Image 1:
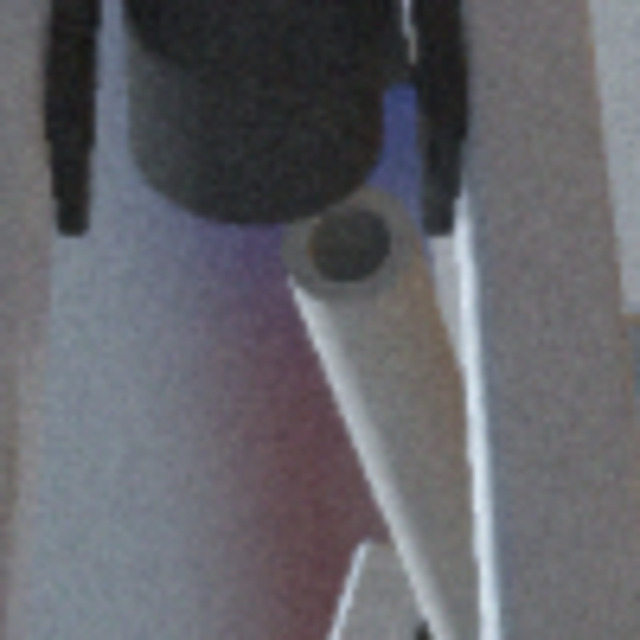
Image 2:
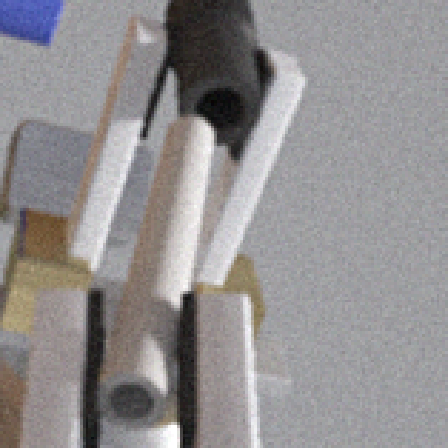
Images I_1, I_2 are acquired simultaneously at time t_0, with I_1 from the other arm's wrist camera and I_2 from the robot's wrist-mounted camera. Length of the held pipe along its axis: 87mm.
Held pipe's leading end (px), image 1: (348, 244)
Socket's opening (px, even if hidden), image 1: (256, 130)
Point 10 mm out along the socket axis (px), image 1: (256, 235)
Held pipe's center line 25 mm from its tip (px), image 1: (409, 412)
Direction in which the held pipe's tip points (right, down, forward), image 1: [-0.21, -0.64, -0.74]
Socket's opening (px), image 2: (219, 111)
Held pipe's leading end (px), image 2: (189, 138)
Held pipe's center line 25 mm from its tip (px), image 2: (177, 193)
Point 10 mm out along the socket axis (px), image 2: (223, 142)
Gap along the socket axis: 9.0 mm
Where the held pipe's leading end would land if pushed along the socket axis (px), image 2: (187, 111)
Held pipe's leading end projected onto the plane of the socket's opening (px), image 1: (352, 148)
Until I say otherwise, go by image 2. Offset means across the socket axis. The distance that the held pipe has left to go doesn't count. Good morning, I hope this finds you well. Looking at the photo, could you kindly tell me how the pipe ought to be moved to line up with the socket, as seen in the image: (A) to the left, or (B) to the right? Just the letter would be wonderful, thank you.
B
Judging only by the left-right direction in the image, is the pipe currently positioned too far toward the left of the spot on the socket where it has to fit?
Yes
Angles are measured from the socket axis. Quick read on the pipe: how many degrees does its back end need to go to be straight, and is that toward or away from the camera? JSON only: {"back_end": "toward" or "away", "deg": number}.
{"back_end": "away", "deg": 16}
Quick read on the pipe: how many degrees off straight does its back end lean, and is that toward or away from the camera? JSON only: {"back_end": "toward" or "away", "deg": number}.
{"back_end": "toward", "deg": 16}
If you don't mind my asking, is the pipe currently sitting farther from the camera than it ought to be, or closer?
closer
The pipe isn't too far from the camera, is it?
No, it isn't.
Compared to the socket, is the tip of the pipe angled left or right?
Right.
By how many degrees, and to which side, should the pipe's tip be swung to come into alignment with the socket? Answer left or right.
6 degrees, left
